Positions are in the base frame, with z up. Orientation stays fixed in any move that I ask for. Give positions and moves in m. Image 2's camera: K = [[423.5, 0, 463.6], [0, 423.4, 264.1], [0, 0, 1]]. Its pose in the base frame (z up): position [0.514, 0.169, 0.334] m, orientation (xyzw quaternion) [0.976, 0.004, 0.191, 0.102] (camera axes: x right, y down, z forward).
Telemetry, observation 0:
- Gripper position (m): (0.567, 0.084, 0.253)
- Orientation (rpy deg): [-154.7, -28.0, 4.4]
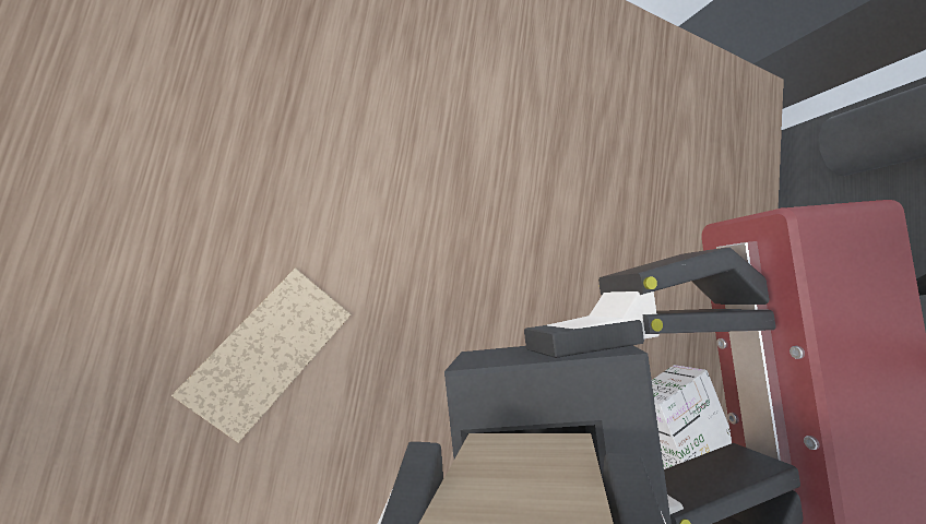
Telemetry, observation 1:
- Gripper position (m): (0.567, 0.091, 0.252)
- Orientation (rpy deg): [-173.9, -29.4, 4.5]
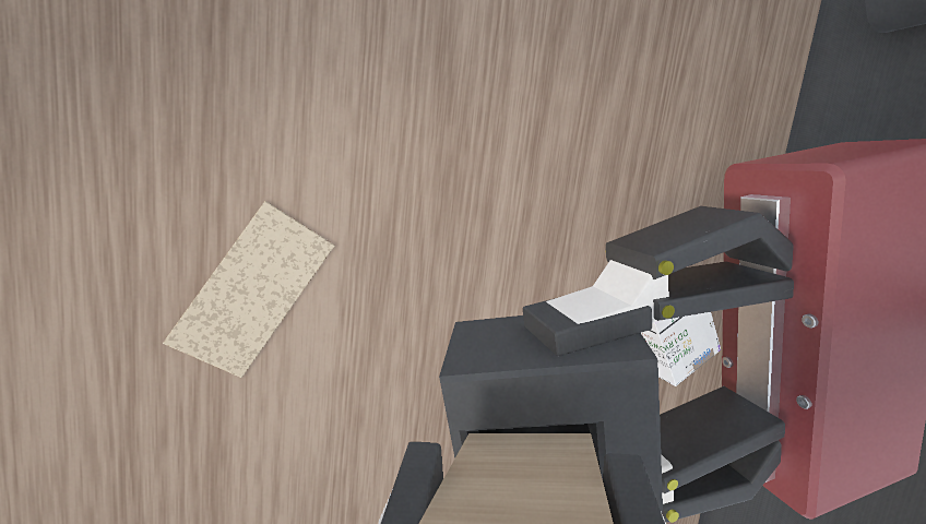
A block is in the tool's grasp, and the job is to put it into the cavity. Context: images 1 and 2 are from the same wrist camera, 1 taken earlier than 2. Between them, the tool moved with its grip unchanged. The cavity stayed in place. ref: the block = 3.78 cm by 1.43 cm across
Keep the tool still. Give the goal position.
(0.567, 0.091, 0.252)

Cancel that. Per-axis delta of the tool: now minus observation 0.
(0.000, 0.007, -0.001)
